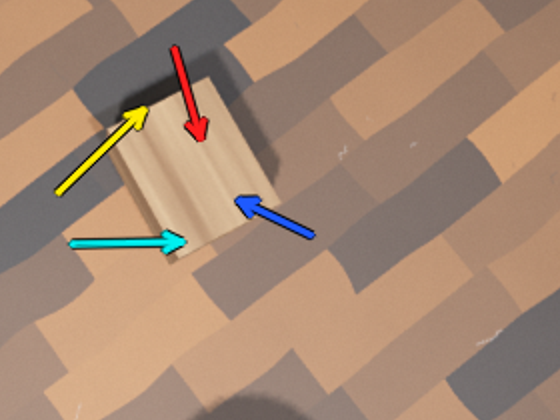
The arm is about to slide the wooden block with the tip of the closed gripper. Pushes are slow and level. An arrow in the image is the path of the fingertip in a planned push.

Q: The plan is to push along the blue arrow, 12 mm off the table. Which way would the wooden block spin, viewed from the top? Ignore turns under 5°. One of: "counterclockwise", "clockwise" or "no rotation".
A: no rotation
